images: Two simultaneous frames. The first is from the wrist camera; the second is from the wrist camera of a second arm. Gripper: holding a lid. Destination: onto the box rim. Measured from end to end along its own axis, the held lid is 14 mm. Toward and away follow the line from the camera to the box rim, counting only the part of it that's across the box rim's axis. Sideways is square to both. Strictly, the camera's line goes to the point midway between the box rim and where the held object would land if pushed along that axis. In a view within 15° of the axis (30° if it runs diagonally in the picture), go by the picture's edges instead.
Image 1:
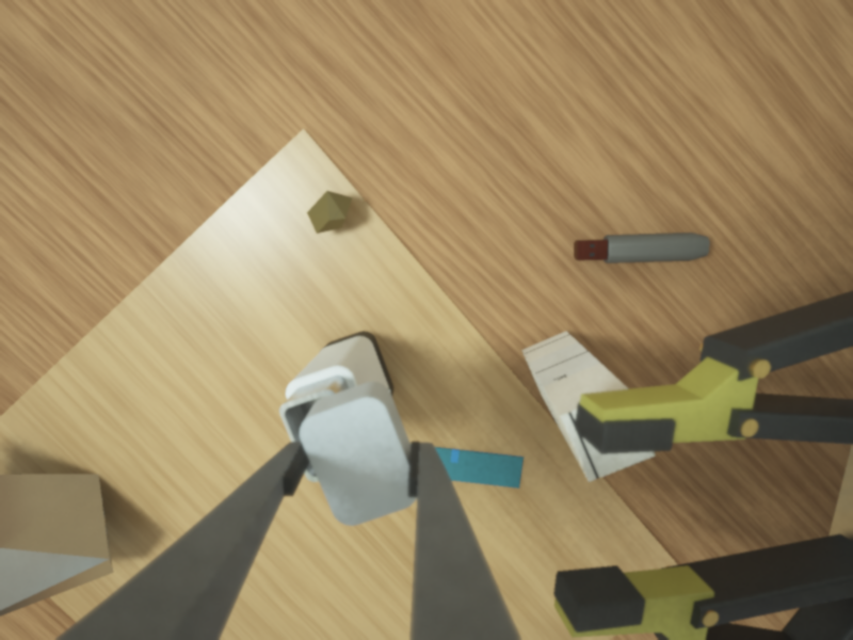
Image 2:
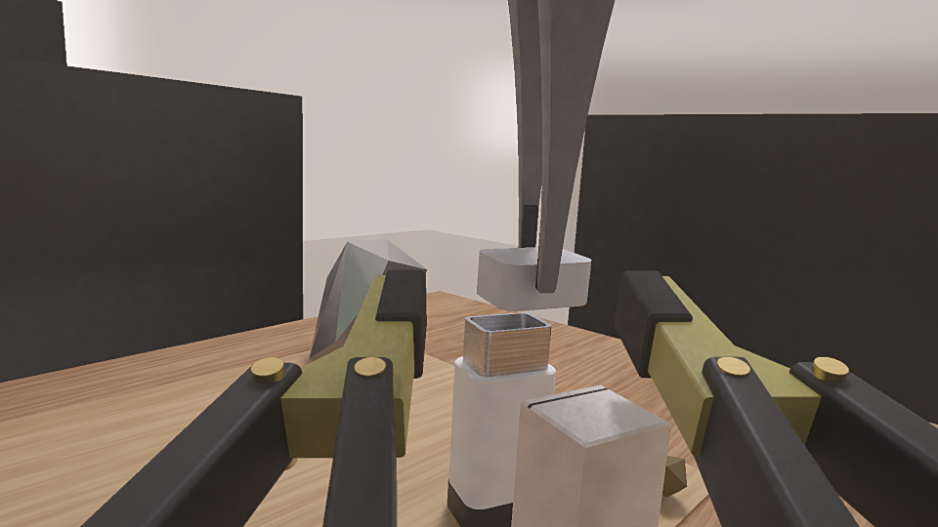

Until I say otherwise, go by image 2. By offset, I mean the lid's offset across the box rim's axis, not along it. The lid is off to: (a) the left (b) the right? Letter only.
b
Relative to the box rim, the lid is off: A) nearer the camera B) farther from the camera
A
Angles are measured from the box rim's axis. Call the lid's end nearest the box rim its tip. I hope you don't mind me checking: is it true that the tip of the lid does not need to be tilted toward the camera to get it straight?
No
